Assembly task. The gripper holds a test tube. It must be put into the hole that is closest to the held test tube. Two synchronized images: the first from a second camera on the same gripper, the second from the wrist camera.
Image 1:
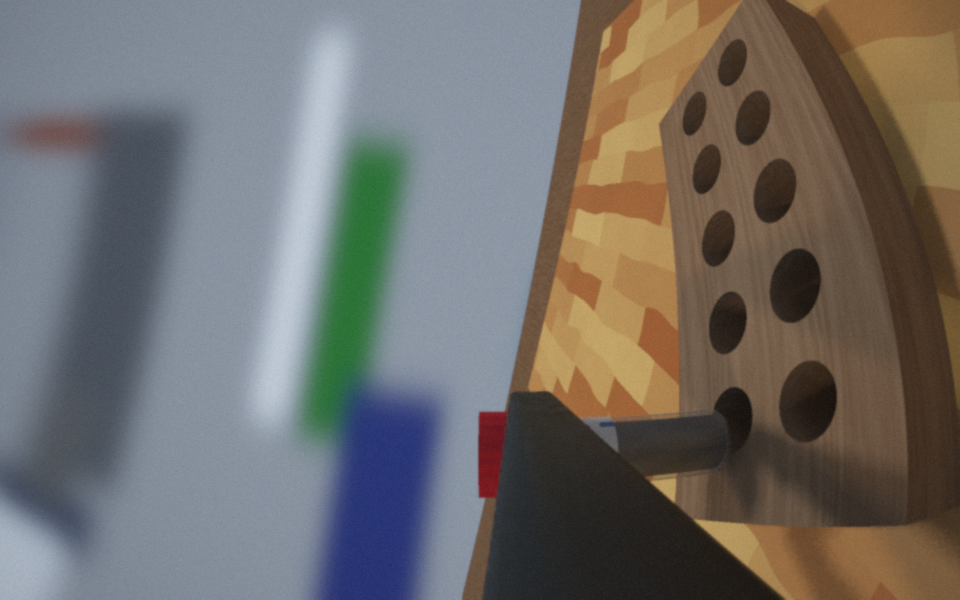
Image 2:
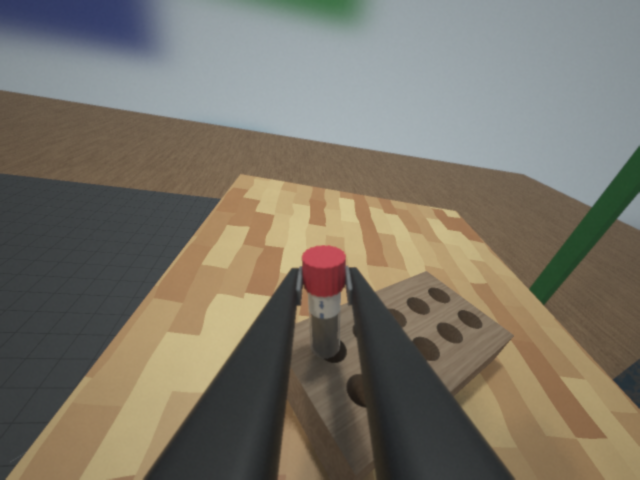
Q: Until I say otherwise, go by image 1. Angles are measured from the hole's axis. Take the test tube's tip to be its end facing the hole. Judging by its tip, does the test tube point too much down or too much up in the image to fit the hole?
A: up

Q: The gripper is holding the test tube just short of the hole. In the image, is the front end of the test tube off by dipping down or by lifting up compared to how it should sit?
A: up

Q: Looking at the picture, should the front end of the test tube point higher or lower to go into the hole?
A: lower

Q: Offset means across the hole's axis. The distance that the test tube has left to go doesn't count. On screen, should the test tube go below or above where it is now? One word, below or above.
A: above

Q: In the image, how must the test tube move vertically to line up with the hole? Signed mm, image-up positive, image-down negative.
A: +5 mm

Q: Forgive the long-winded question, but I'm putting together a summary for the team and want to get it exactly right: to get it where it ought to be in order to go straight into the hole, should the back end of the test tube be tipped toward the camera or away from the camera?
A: Toward
